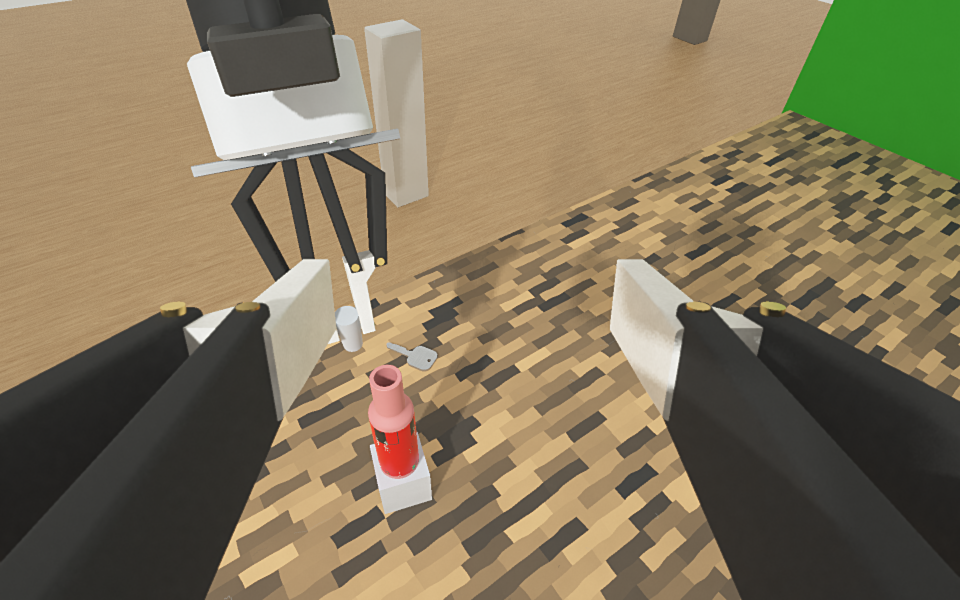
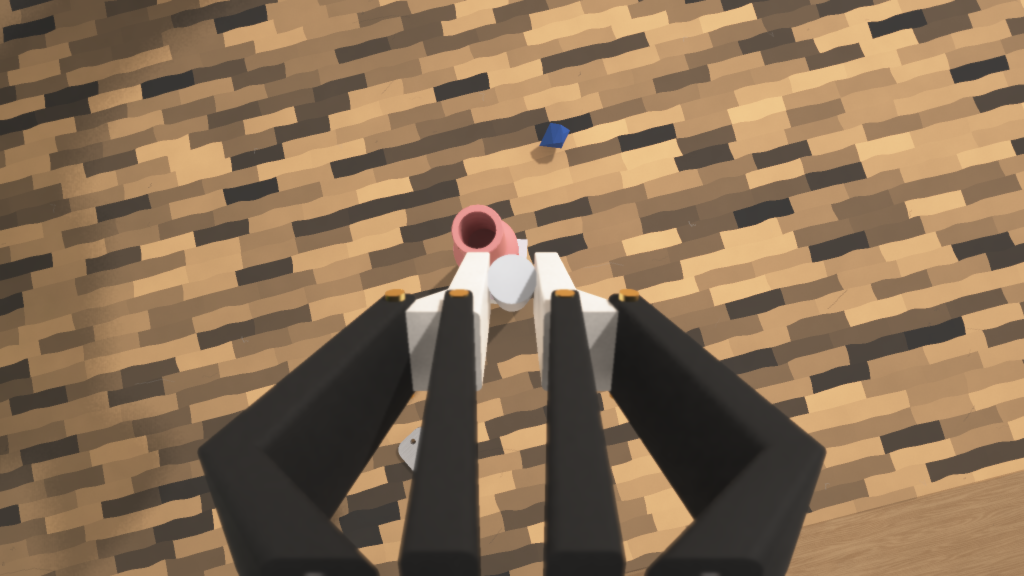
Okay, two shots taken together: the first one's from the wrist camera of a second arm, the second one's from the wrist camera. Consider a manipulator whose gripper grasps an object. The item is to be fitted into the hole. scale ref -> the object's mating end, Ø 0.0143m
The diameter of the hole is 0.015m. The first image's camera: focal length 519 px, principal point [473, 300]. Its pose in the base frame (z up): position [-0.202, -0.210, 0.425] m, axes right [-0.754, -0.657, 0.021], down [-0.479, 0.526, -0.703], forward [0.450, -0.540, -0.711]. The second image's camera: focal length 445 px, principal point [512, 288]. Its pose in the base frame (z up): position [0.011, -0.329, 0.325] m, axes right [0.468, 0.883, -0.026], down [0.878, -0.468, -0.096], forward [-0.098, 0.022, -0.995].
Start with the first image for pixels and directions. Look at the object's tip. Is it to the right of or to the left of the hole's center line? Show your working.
Lower end at [353, 343], hole at [385, 377]
Gap along the axis ≈ 9.1 mm
Pushed straight in, it lands at [355, 352]
Its miss has a component of 25.1 px left
Scale that way ≈ 1.57 px/mm
Offset = 25.1 / 1.57 = 16.0 mm
=> left
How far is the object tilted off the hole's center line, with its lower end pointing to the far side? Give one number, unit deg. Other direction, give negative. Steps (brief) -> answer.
If it were straight, the object would be seen about 41° from end-on
It's seen about 37° from end-on
Its top leans 41 - 37 = 4° to the near side, so its lower end points to the far side
=> 4
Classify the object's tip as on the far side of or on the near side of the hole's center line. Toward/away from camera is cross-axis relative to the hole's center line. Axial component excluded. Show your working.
The first image: lower end at [353, 343], hole at [385, 377]
The second image: lower end at [512, 294], hole at [477, 230]
Let g be the gap along the axis, d the offset away from the first image's camera, and s the offset to the right in the first image
s ≈ -16.0 mm
In the first image it looks 25.1 mm out along the axis: 0.6 g + 0.8 d + 0.03 s = 25.1
In the second image it looks -26.6 mm out along the axis: 0.25 g - 0.85 d + 0.47 s = -26.6
Solving: g = 9.1 mm, d = 25.1 mm
=> far side
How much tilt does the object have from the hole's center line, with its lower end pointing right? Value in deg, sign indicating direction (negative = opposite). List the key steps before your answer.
Lower end at [353, 343]
20 mm back along its center line: [348, 325]
If it were straight, that would be at [348, 323]
The difference has a component of 0.6 px left
At about 1.65 px/mm, that's 0.6 / 1.65 = 0.4 mm
Its top leans asin(0.4 / 20) = 1° that way, so its lower end points right
=> 1
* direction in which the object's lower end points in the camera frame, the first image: [-0.03, 0.64, 0.77]
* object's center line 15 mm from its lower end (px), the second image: [512, 287]
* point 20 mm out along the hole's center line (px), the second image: [471, 217]
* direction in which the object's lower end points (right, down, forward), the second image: [0.00, 0.18, 0.98]
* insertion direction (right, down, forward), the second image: [0.03, 0.10, 0.99]
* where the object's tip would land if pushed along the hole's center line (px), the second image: [512, 296]
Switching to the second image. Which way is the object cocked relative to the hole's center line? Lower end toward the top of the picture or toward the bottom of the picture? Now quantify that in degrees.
5° down
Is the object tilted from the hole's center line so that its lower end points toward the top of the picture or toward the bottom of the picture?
down
